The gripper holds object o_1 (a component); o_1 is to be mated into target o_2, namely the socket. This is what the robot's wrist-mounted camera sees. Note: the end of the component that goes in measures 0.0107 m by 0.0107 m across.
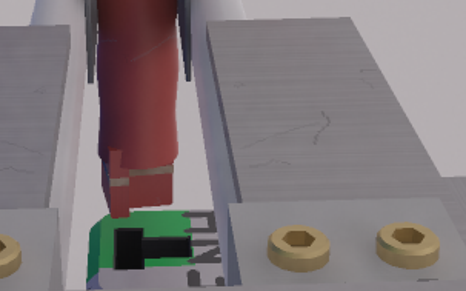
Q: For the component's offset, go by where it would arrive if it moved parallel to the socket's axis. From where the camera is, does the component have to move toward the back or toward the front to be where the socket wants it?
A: front
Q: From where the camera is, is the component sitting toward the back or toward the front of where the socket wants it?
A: back
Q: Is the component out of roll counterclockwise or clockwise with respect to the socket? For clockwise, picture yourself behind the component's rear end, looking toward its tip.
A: Counterclockwise
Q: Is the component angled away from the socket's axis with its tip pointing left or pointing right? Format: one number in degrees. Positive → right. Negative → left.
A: -1.2
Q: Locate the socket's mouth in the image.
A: (152, 247)
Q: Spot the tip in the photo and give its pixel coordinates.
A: (138, 201)
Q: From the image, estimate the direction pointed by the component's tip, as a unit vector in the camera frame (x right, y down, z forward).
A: [0.00, 0.95, 0.31]
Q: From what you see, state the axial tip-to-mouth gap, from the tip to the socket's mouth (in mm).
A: 5
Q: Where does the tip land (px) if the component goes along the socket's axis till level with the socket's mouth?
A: (139, 230)
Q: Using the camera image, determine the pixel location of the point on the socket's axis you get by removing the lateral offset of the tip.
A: (151, 218)
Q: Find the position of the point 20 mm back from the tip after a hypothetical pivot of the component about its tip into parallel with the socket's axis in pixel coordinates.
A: (135, 89)
